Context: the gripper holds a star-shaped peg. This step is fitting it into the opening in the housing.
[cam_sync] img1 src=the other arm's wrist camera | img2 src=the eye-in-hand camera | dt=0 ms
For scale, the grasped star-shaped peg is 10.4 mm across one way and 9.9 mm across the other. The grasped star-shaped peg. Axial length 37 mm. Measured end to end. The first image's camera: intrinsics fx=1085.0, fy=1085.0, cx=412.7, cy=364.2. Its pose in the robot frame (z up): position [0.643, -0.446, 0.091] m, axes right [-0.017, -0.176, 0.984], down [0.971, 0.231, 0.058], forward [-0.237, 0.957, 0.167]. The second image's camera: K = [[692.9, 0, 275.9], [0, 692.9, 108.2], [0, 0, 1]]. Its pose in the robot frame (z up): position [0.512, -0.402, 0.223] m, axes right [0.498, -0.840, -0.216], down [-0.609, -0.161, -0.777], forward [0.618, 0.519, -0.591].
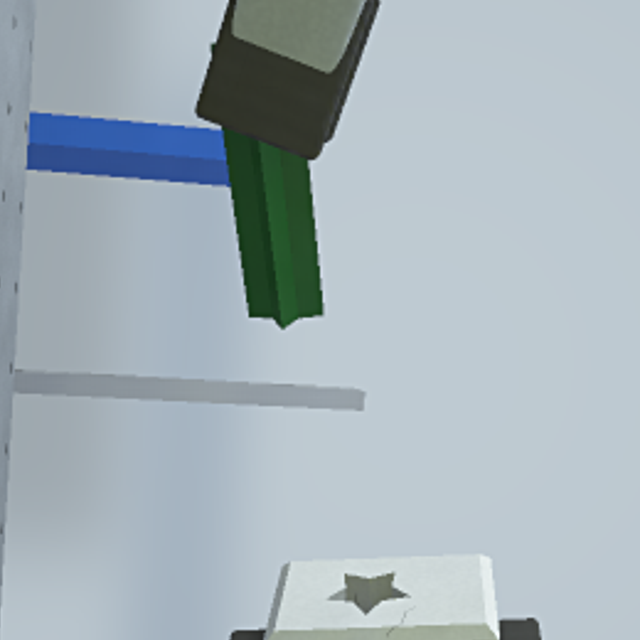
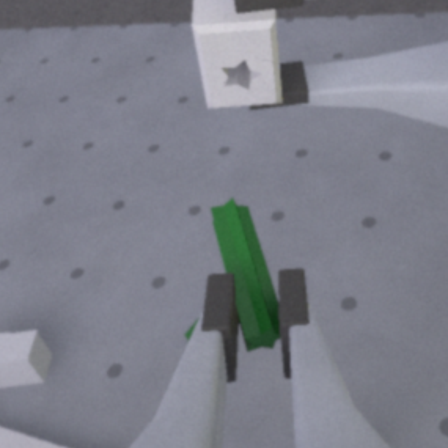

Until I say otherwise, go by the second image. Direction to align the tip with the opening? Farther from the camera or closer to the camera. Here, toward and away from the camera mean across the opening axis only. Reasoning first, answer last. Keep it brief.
The second image: tip at [227, 210], opening at [240, 75]
The first image: tip at [288, 310], opening at [368, 590]
Let g be the gap along the axis, d the offset away from the second image's camera, and s the offset to the right in the second image
s ≈ -3.4 mm
In the second image it looks 35.0 mm out along the axis: 0.68 g + 0.73 d + 0.01 s = 35.0
In the first image it looks -8.3 mm across the axis (right is positive): -0.98 d - 0.19 s = -8.3
Solving: g = 41.7 mm, d = 9.1 mm
Answer: closer
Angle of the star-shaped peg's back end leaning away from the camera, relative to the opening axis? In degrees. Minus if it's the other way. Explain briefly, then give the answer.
If it were straight, the star-shaped peg would be seen about 54° from end-on
It's seen about 53° from end-on
Its back end leans 54 - 53 = 1° closer to the camera, so its tip points farther from the camera
Answer: -1
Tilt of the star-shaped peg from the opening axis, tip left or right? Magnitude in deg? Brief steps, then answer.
Tip at [227, 210]
30 mm back along its center line: [257, 312]
If it were straight, that would be at [227, 318]
The difference has a component of 30.2 px right
At about 4.36 px/mm, that's 30.2 / 4.36 = 6.9 mm
Its back end leans asin(6.9 / 30) = 13° that way, so its tip points left
Answer: 13 deg left
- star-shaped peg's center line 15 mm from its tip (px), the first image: [276, 209]
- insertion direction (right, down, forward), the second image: [-0.04, -0.72, 0.70]
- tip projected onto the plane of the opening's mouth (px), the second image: [228, 97]
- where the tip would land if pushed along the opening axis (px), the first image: [311, 577]
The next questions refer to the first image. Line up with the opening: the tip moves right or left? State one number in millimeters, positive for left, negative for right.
-8.2
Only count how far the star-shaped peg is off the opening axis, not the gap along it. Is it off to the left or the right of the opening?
left
